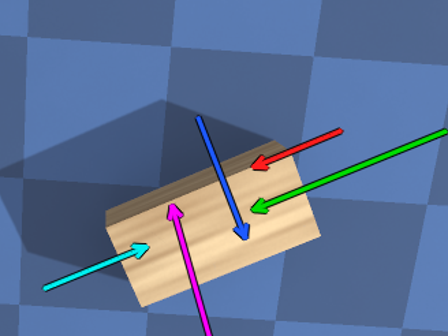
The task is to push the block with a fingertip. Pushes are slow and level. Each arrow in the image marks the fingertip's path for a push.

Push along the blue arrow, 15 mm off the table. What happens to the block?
It slides, and turns clockwise by about 40° (seen from above).
